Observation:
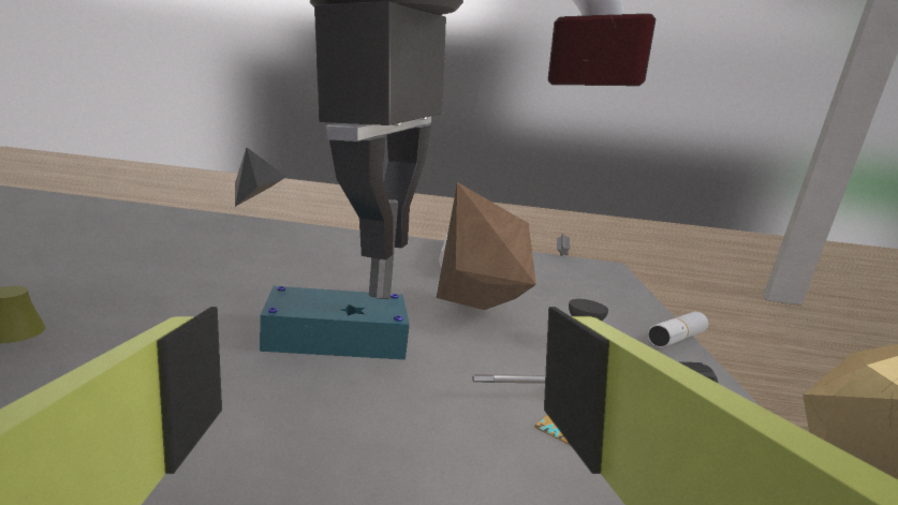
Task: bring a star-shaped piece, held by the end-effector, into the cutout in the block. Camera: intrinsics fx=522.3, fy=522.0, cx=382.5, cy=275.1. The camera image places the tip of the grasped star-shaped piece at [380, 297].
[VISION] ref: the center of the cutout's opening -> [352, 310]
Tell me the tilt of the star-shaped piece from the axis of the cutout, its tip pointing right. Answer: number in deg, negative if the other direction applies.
1
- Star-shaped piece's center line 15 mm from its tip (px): [382, 270]
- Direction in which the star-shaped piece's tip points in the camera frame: [-0.08, 0.97, 0.21]
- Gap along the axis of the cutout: 8.4 mm
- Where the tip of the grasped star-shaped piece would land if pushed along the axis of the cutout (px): [379, 311]
